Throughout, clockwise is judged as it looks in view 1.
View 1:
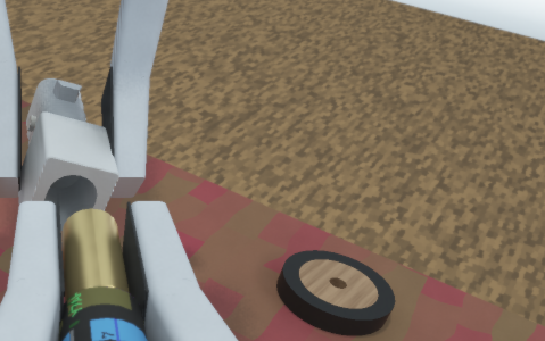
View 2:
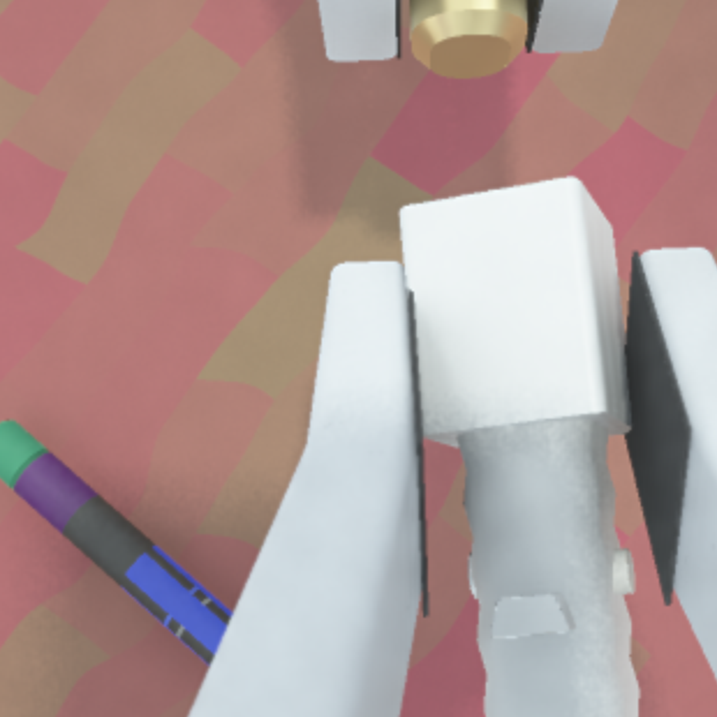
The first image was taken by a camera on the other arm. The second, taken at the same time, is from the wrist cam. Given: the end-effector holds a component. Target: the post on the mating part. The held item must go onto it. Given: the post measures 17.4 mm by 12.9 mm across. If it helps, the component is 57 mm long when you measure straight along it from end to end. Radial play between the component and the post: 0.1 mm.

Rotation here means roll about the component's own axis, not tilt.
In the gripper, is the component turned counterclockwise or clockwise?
Clockwise

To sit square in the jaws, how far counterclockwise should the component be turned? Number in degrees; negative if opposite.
17
